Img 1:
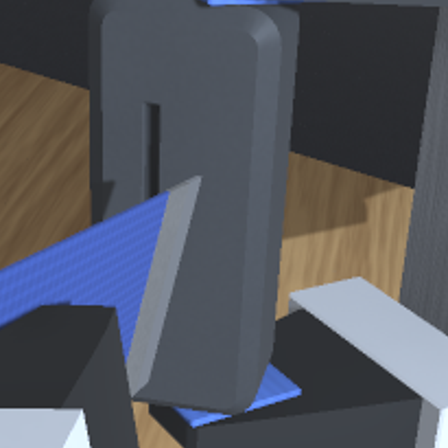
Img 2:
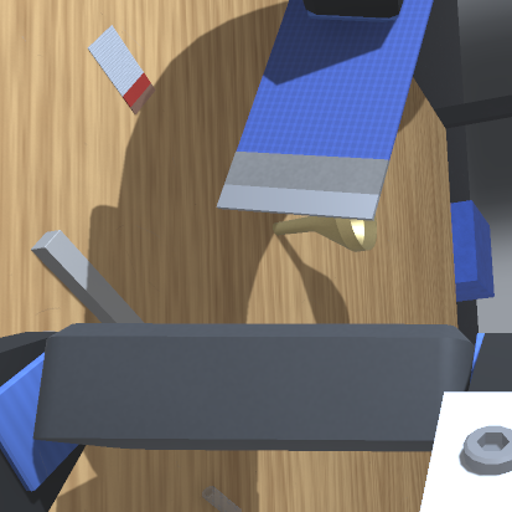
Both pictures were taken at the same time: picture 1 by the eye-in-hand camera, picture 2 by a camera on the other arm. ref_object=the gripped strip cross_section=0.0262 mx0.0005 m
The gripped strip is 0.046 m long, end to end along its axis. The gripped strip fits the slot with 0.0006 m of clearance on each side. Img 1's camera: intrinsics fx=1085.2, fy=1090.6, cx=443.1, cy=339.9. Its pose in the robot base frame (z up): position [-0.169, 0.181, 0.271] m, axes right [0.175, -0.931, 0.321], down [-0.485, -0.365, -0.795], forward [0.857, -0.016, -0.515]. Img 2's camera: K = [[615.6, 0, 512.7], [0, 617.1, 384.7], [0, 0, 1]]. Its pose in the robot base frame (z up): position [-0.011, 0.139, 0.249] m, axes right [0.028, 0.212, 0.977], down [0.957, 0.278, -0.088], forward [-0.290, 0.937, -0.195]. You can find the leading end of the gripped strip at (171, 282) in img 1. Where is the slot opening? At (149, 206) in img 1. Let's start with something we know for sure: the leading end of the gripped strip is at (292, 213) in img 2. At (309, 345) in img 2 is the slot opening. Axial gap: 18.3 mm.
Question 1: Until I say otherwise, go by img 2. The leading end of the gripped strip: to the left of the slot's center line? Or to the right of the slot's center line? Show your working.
Tip at (292, 213), slot at (309, 345)
Gap along the axis ≈ 18.3 mm
Pushed straight in, it lands at (284, 332)
Its miss has a component of 26.1 px to the left
Scale that way ≈ 7.02 px/mm
Offset = 26.1 / 7.02 = 3.7 mm
=> Left
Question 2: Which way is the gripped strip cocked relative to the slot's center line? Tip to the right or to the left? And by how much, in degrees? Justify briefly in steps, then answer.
Tip at (292, 213)
30 mm back along its center line: (343, 50)
If it were straight, that would be at (305, 34)
The difference has a component of 39.5 px to the right
At about 6.7 px/mm, that's 39.5 / 6.7 = 5.9 mm
Its back end leans asin(5.9 / 30) = 11° that way, so its tip points to the left
=> Left, 11°
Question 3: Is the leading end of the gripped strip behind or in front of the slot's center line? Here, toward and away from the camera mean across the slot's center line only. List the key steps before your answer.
Img 2: tip at (292, 213), slot at (309, 345)
Img 1: tip at (171, 282), slot at (149, 206)
Let g be the gap along the axis, d the offset away from img 2's camera, and s the offset to the right in img 2
s ≈ -3.7 mm
In img 2 it looks 19.4 mm out along the axis: 0.98 g - 0.22 d = 19.4
In img 1 it looks 5.5 mm out along the axis: 0.46 g + 0.71 d - 0.53 s = 5.5
Solving: g = 18.3 mm, d = -6.8 mm
=> In front
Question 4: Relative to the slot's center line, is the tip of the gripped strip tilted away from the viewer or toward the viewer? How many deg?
Toward, 1°
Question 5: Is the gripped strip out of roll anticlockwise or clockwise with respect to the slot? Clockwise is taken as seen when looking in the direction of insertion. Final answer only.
Clockwise
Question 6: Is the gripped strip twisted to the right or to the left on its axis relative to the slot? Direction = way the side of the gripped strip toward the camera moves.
Left
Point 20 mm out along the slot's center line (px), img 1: (100, 270)
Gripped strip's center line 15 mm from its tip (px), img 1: (121, 318)
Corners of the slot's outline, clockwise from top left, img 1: (145, 103), (158, 106), (154, 300), (142, 298)
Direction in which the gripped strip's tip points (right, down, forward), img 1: [0.11, -0.30, 0.95]
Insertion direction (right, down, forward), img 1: [0.05, -0.47, 0.88]
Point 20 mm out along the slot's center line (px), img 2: (317, 225)
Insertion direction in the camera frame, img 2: [-0.01, 0.99, -0.17]
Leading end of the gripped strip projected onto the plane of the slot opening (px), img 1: (209, 222)
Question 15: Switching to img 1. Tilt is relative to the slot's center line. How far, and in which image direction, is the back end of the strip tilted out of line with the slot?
4° to the left
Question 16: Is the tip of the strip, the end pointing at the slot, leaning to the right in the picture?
Yes
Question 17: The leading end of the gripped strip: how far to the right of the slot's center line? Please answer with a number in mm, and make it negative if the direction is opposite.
7.6
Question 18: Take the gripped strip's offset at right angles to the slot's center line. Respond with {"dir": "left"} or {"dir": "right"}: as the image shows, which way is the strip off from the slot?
{"dir": "right"}
